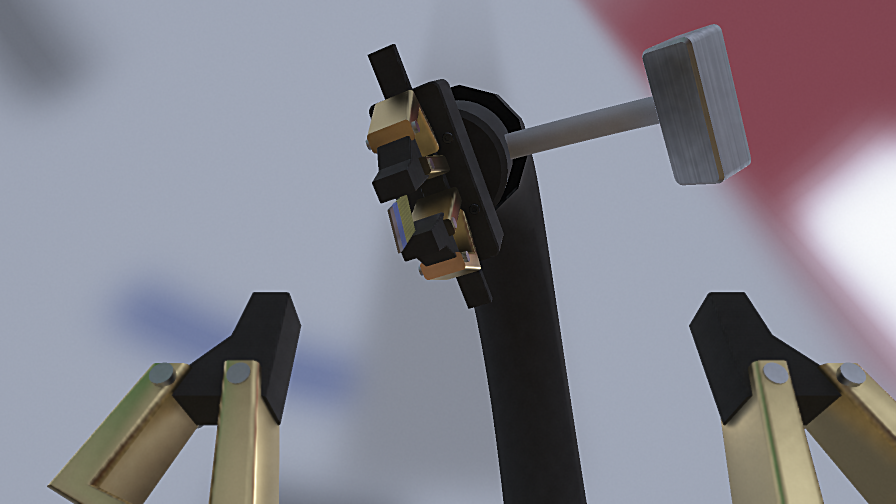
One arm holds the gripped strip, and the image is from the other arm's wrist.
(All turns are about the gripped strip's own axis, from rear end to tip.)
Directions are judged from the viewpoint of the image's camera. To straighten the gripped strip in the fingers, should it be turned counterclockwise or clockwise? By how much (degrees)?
9° counterclockwise
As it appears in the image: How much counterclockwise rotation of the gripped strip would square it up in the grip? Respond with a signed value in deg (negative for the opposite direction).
9
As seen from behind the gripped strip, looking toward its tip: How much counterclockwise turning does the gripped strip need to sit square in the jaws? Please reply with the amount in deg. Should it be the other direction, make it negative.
-9
